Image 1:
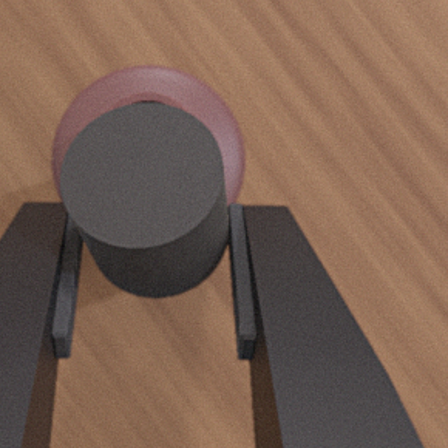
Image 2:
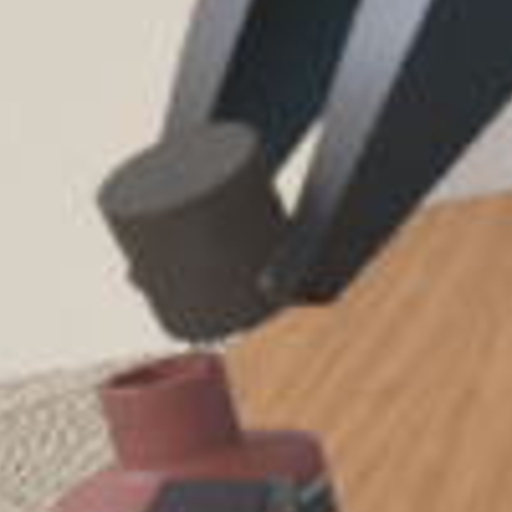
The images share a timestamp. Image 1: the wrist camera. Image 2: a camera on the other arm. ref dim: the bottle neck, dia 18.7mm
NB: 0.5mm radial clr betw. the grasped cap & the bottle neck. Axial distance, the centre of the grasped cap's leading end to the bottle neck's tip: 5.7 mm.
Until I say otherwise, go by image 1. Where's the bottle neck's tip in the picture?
(148, 140)

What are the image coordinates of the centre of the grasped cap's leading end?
(159, 232)

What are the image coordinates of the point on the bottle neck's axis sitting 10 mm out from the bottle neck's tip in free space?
(147, 126)

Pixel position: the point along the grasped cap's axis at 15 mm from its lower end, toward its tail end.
(147, 193)

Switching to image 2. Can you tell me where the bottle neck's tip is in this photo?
(158, 371)

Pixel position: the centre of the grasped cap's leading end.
(236, 296)

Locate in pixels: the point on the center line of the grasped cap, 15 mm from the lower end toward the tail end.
(195, 211)

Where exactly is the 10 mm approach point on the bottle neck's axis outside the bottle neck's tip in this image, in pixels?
(139, 303)

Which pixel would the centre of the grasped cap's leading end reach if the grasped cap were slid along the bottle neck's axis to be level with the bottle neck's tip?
(246, 332)

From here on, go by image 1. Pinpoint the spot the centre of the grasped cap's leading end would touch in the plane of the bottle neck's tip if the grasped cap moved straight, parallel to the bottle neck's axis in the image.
(158, 236)

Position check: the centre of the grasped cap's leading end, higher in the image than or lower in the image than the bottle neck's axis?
lower

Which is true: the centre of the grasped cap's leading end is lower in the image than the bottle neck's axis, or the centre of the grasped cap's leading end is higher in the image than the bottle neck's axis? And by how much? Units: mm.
17.9 mm lower

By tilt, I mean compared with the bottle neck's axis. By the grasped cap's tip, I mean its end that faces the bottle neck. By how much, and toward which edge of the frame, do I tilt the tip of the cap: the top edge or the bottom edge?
18° toward the top edge

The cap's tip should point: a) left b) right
a
